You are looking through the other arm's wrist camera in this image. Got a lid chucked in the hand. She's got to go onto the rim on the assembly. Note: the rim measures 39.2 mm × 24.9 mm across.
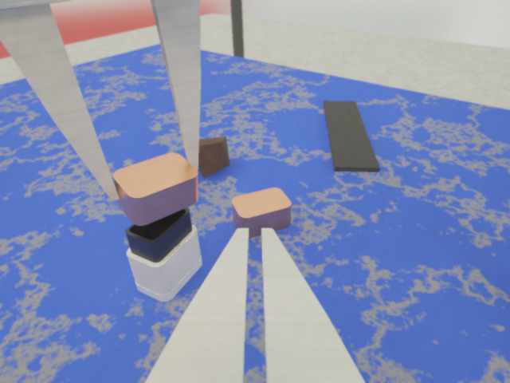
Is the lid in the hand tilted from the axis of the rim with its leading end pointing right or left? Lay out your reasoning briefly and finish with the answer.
Leading end at x=158, y=200
20 mm back along its center line: x=156, y=176
If it were straight, that would be at x=152, y=174
The difference has a component of 3.3 px right
At about 1.69 px/mm, that's 3.3 / 1.69 = 2.0 mm
Its tail end leans asin(2.0 / 20) = 6° that way, so its leading end points left
=> Left
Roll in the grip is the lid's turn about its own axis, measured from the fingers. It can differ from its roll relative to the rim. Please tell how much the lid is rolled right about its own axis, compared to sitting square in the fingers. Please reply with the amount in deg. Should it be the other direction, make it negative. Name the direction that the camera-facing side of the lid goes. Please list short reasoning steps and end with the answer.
Across its leading end, its midline runs from x=125, y=214 to x=189, y=188
Square in the fingers, that would run from x=122, y=210 to x=191, y=191
So it's rolled about 9° right
=> 9
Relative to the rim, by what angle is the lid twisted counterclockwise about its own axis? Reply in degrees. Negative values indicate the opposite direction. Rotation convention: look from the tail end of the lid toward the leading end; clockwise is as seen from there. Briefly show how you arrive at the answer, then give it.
Across its leading end, its midline runs from x=125, y=214 to x=189, y=188
Matched to the rim, that would run from x=133, y=221 to x=180, y=183
So it's rolled about 21° clockwise
=> -21
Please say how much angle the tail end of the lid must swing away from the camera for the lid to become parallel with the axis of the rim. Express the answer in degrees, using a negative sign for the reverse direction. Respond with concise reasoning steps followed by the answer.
If it were straight, the lid would be seen about 56° from end-on
It's seen about 49° from end-on
Its tail end leans 56 - 49 = 7° toward the camera, so its leading end points away from the camera
=> 7
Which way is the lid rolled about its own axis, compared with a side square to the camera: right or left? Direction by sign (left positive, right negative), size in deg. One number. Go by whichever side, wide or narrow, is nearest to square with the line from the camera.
-26
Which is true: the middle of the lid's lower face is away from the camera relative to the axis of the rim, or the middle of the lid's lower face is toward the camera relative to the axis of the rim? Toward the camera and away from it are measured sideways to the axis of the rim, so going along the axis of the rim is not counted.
Away
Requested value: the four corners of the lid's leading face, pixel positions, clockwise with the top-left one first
x=114, y=200, x=177, y=177, x=201, y=201, x=136, y=229
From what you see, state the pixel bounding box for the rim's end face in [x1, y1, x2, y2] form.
[122, 199, 191, 244]
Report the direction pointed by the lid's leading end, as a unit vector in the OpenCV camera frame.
[-0.10, 0.77, 0.63]
